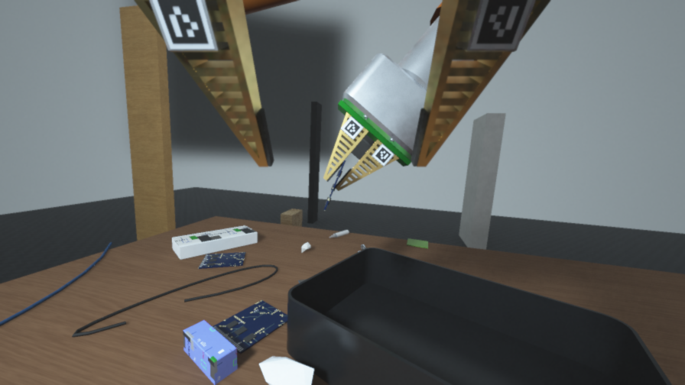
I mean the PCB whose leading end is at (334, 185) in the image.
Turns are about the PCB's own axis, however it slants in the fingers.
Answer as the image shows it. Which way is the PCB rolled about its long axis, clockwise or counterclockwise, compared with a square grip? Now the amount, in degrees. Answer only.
Counterclockwise, 18°
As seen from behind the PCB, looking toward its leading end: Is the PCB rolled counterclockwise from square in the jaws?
No
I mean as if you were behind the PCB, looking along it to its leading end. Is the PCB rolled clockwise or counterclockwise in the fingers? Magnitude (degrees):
Clockwise, 18°
